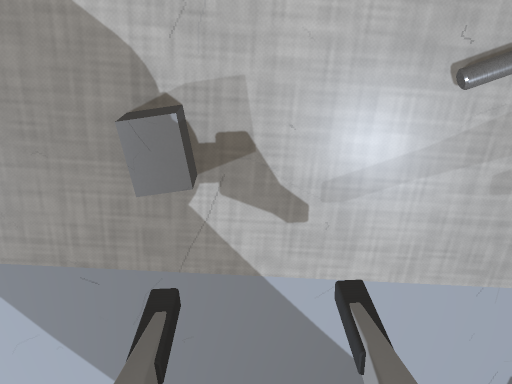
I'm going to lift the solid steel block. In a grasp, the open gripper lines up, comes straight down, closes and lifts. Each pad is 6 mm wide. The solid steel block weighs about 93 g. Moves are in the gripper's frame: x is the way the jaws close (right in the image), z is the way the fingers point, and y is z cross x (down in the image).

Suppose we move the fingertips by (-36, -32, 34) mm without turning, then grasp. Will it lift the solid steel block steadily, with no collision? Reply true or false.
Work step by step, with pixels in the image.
Open fingertips: (97, 187) and (235, 181)
Their height above the table: 8 mm
Way in: clear.
The fingers overlap it by 8 mm from their tips.
Width at the pads: 22 mm
Once gripped, the pads press on it head-on.
Weight: about 93 g
Center of mass: (159, 150), 15 mm horizontally from the middle of where it's gripped
The pads can hold that.
Answer: true

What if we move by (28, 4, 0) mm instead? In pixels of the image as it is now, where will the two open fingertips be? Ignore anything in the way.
(255, 302) and (407, 295)
